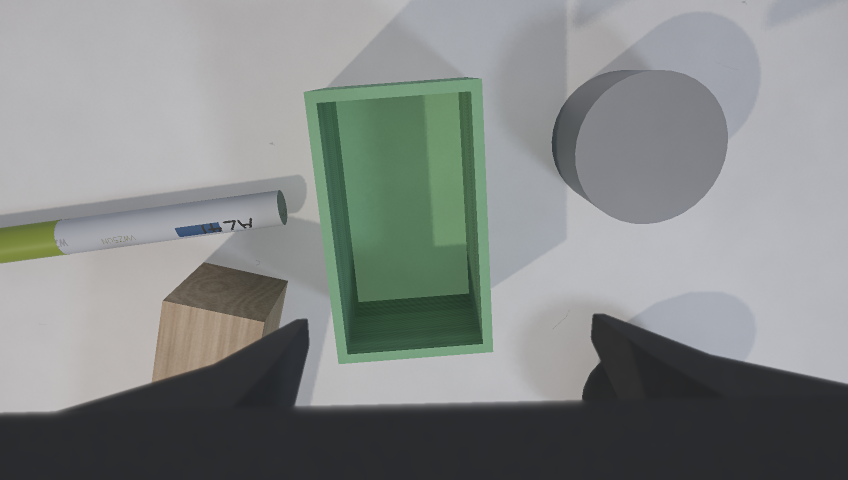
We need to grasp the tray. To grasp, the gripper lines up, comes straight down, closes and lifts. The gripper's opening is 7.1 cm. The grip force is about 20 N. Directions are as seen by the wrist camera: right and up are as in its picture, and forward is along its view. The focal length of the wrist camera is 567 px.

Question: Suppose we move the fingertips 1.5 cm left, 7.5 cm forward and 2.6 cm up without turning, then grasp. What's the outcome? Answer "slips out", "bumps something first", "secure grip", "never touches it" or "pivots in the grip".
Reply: secure grip
